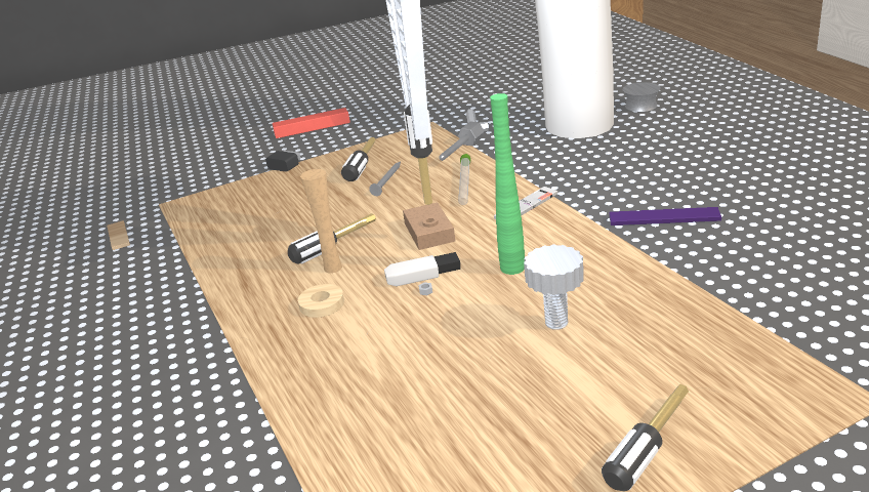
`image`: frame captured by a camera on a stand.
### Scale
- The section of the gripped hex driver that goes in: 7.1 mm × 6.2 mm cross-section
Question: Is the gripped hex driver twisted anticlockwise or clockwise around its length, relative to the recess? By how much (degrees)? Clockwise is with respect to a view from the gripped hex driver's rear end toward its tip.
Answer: Hard to tell from this view: somewhere between 42° clockwise and 12° anticlockwise. A closer look or another angle would help.
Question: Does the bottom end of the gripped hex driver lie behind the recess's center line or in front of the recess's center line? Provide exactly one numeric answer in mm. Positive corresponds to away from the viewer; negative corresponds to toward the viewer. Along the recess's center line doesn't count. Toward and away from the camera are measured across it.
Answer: -3.0
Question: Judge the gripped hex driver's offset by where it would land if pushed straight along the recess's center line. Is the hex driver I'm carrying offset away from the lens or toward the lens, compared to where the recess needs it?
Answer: It's offset toward the lens.
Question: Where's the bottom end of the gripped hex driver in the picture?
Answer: (428, 203)
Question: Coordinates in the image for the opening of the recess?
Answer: (430, 220)
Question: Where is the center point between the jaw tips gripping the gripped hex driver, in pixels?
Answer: (419, 132)
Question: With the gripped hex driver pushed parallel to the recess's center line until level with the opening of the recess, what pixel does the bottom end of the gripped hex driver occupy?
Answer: (431, 221)
